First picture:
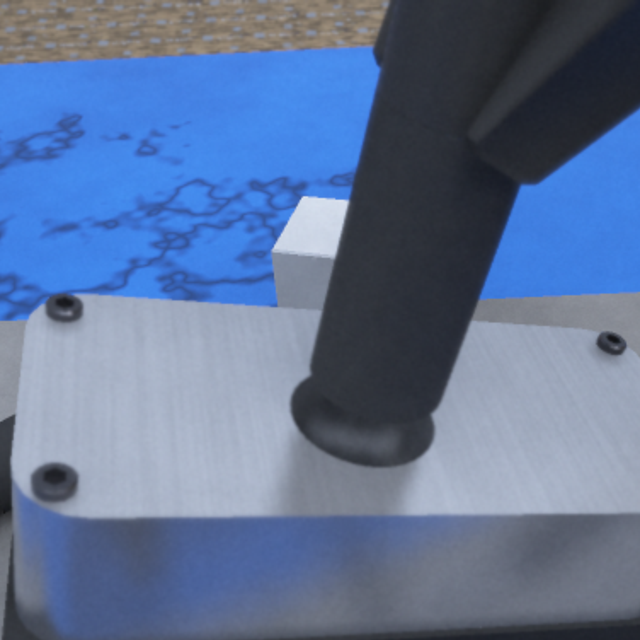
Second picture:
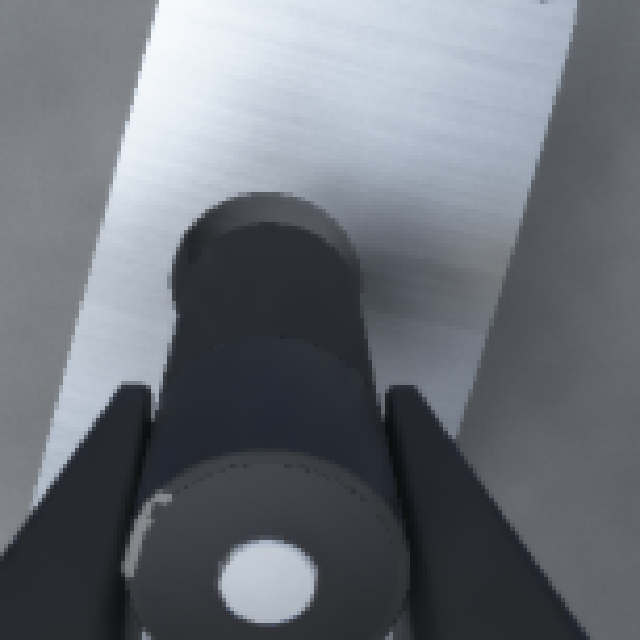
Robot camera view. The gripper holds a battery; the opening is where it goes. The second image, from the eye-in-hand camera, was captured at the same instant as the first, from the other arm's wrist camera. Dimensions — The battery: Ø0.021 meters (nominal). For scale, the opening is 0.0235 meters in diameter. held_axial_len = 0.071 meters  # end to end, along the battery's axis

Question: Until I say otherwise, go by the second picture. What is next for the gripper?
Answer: It's lined up and straight, so guide it straight in.
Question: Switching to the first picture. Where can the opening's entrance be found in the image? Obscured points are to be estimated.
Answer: (363, 415)
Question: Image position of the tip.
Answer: (376, 379)
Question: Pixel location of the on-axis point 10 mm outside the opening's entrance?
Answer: (378, 365)
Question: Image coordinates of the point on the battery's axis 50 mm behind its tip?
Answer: (475, 52)
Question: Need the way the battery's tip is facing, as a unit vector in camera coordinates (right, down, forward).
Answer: [-0.24, 0.75, 0.62]
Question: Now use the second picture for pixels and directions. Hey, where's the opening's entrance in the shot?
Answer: (265, 283)
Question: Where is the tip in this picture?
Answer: (270, 305)
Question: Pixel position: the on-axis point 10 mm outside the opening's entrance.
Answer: (265, 307)
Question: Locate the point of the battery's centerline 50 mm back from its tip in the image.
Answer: (268, 472)
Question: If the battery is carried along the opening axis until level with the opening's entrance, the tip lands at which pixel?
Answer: (270, 289)
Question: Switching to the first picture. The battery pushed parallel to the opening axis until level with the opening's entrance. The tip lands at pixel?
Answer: (366, 412)
